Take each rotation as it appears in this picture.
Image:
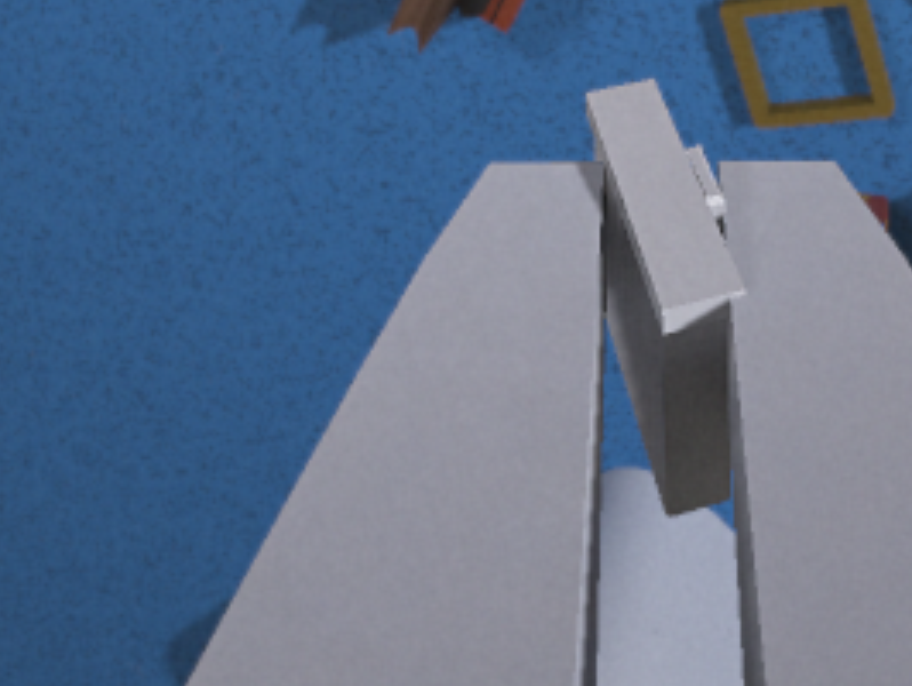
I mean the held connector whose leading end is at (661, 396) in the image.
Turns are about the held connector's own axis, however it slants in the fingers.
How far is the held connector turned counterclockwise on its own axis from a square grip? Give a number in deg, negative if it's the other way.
16.2
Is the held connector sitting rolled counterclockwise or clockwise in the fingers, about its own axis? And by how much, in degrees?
counterclockwise, 16.2°
